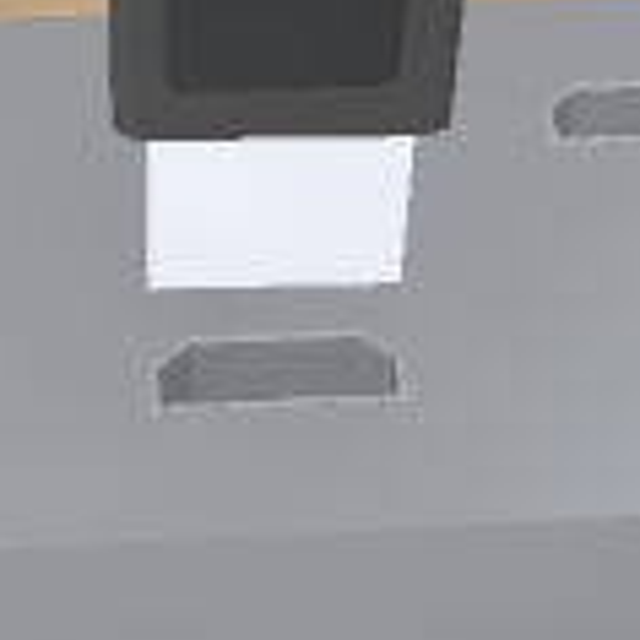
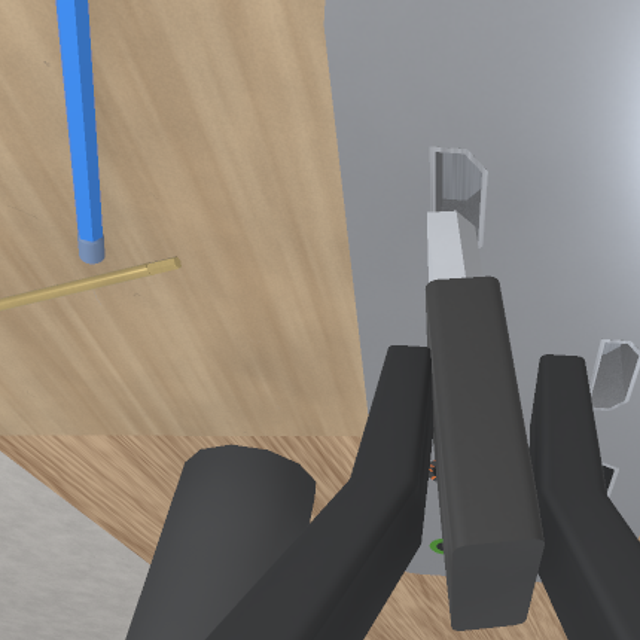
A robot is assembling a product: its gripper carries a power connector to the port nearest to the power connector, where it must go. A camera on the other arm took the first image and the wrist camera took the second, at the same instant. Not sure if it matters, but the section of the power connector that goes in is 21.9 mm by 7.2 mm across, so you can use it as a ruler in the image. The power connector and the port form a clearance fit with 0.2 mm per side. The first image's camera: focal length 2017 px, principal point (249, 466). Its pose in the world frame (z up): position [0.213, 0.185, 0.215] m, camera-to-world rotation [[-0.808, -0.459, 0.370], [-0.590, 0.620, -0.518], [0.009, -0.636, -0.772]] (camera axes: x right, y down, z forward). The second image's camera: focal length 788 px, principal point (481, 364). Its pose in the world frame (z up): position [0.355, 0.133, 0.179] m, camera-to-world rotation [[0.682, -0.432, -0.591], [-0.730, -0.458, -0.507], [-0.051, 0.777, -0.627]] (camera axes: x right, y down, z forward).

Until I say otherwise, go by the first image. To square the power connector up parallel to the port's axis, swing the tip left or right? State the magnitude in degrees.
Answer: 1° right

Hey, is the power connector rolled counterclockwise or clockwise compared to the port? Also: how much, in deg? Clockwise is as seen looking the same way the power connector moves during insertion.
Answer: 1° counterclockwise

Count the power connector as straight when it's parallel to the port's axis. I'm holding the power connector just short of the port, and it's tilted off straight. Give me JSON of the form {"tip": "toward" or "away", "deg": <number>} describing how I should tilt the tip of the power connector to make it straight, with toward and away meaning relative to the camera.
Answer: {"tip": "away", "deg": 10}

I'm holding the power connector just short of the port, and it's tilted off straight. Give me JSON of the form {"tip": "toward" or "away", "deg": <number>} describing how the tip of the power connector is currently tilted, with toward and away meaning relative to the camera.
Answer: {"tip": "toward", "deg": 10}

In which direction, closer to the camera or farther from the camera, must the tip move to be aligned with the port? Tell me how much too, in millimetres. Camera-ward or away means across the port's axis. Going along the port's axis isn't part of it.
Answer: 0.2 mm farther
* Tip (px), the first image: (270, 264)
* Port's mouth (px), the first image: (277, 370)
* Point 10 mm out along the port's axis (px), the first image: (279, 295)
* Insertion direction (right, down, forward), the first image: [-0.01, 0.64, 0.77]
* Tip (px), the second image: (450, 262)
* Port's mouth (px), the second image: (457, 208)
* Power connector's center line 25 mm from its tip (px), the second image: (467, 392)
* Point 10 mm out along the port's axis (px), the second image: (453, 248)
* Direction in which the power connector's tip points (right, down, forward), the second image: [-0.12, -0.80, 0.59]
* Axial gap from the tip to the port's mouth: 14.0 mm
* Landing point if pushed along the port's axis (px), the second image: (457, 204)
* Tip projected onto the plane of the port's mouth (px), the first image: (268, 371)
